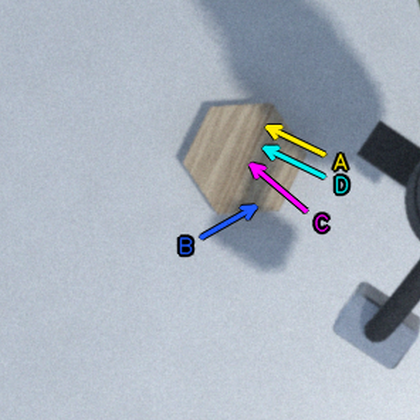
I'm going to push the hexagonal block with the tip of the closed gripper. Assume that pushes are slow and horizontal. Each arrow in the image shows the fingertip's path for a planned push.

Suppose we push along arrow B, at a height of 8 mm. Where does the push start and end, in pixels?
From (201, 237) to (254, 207)

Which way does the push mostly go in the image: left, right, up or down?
right

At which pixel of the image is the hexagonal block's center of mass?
(244, 159)

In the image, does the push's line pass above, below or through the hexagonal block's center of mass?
Below it

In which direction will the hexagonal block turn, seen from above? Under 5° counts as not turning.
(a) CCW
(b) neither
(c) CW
a
